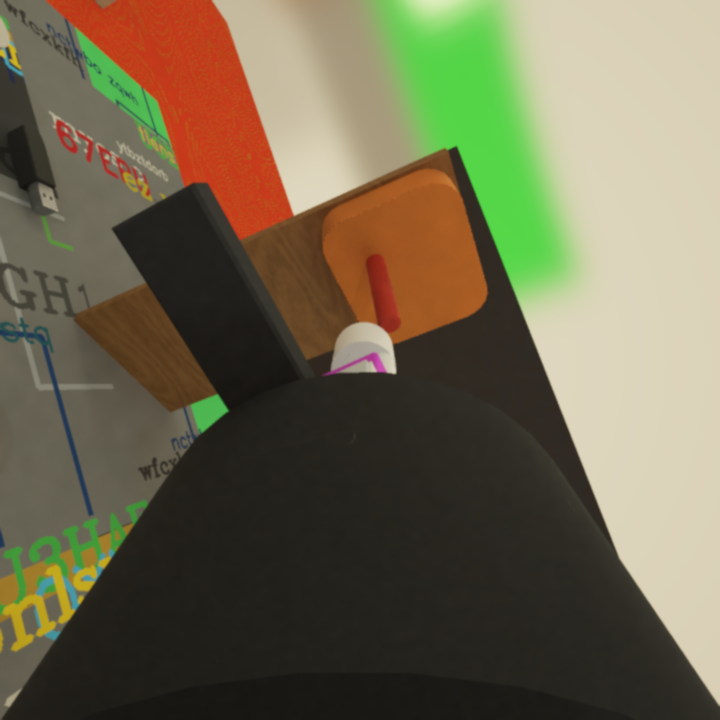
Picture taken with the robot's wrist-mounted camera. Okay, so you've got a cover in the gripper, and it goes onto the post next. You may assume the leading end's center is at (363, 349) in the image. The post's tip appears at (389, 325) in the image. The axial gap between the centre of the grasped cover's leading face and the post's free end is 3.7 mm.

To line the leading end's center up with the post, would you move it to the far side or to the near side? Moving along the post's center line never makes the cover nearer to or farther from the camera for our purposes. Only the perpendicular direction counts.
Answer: Near side
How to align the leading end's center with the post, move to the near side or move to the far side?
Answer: Near side
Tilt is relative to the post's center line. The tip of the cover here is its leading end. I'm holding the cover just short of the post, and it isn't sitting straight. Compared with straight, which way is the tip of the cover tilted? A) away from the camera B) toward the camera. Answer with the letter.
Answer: A
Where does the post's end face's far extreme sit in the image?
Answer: (390, 332)
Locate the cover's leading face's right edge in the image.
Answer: (392, 344)
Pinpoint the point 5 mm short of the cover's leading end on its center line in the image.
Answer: (363, 354)
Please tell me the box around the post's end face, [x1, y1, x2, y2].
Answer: [380, 317, 398, 332]
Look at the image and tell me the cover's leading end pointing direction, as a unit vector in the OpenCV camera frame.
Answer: [0.01, -0.35, 0.94]
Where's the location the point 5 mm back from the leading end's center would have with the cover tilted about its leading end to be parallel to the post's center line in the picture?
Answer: (365, 359)
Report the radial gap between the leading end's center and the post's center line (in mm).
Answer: 11.7 mm
